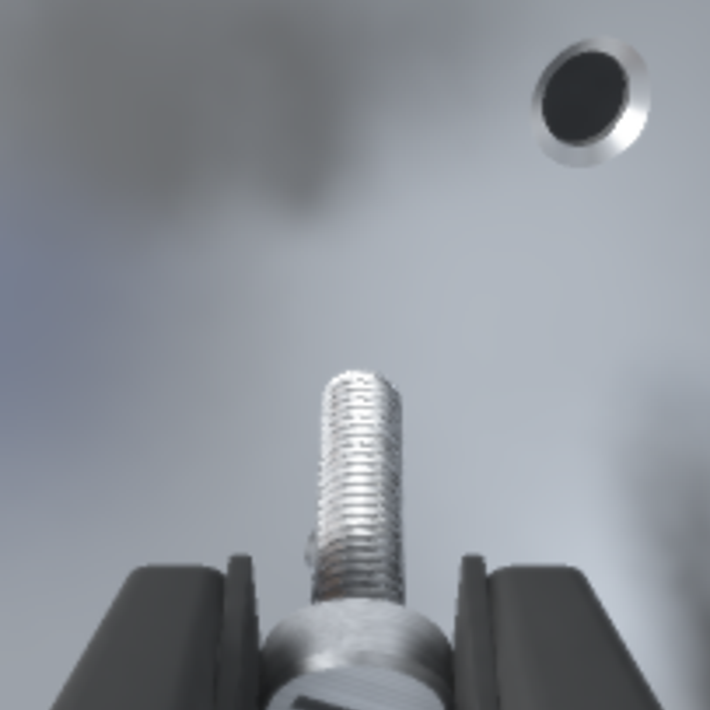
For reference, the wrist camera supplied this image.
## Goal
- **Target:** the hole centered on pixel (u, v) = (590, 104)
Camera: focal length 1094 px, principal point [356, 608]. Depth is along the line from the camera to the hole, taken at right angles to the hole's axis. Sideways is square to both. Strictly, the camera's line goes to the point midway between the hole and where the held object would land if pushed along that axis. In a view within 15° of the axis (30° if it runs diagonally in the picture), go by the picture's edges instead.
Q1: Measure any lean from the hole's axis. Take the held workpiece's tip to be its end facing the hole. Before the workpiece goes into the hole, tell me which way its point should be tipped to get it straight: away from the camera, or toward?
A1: Away
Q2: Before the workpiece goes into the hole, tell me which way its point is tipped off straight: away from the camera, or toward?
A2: Toward
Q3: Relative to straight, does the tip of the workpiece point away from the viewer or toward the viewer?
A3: toward
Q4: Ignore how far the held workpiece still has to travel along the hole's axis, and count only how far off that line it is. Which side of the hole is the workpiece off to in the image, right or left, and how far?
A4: Left, 25.7 mm
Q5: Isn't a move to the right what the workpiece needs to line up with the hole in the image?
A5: Yes
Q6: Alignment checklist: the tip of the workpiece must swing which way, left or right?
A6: left
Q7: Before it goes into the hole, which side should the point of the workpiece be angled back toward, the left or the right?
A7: It should be angled back toward the left.
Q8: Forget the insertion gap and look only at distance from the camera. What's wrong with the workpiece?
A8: Too far from the camera.
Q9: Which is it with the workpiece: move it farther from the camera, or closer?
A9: Move it closer to the camera, 0.6 mm.
